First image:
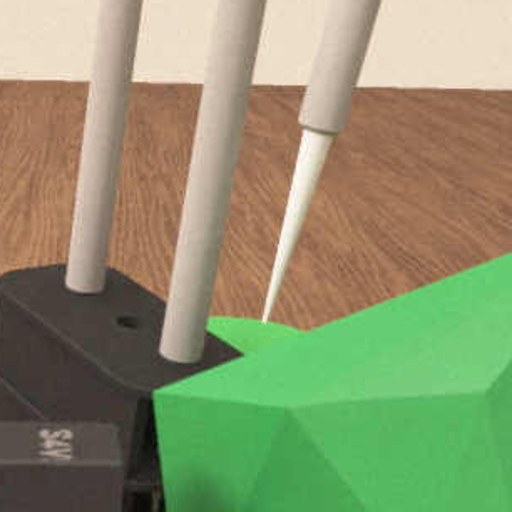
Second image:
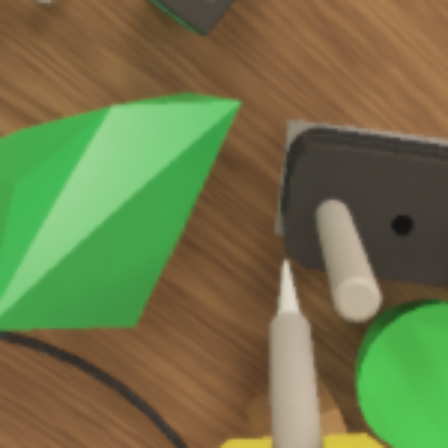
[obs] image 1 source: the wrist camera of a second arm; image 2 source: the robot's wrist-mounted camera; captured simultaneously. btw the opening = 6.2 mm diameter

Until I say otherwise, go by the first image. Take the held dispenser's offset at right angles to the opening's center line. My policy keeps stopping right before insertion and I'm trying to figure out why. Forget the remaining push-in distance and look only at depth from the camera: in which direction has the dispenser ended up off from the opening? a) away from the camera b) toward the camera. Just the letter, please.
b
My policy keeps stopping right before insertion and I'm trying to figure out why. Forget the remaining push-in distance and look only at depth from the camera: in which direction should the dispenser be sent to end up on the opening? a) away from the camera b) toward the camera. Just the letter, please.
a
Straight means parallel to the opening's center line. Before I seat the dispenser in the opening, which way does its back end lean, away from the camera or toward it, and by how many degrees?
Away from the camera, by 5 degrees.
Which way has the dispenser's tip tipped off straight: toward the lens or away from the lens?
Toward the lens, by 5°.
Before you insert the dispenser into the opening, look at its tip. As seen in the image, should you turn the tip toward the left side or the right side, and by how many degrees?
The right side, 4 degrees
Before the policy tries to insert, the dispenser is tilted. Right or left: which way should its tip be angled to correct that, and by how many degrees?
Right, 4 degrees
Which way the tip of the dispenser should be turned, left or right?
It should be turned to the right.
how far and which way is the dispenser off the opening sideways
28.6 mm right
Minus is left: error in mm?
28.6 mm
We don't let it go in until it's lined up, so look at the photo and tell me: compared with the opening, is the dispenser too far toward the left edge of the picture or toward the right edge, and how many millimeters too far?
Toward the right edge, 28.6 mm
